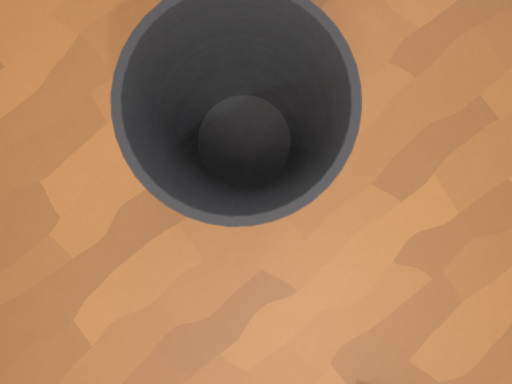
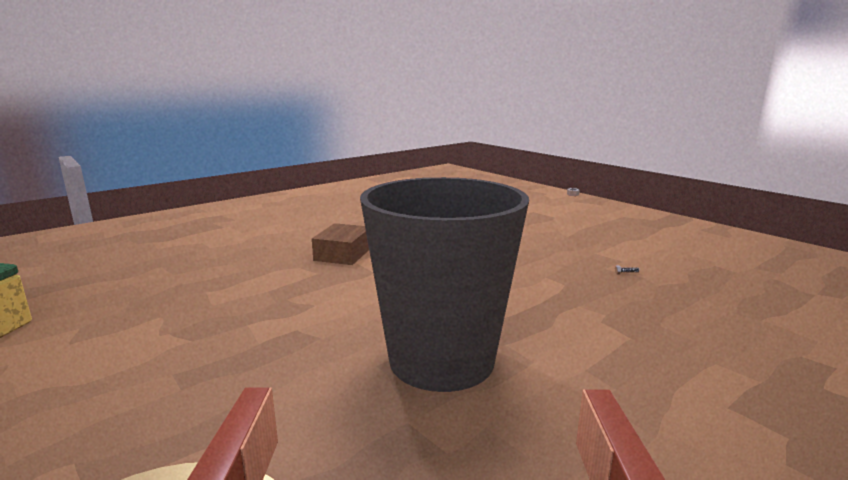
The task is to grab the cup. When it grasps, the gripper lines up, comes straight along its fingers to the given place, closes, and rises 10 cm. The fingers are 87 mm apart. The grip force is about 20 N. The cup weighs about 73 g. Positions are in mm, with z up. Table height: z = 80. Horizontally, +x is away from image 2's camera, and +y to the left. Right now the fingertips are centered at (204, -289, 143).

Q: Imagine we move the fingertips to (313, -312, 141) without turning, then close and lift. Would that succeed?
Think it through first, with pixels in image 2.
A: Open fingertips: (385, 272) and (563, 272)
Their height above the table: 61 mm
Way in: a finger hits the cup at (383, 260).
Answer: No
